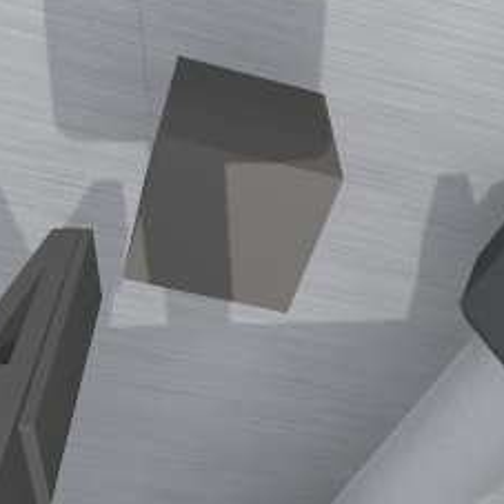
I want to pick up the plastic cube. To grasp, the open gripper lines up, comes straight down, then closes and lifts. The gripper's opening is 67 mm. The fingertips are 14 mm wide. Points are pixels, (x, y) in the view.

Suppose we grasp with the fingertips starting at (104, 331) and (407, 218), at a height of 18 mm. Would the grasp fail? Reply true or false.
true
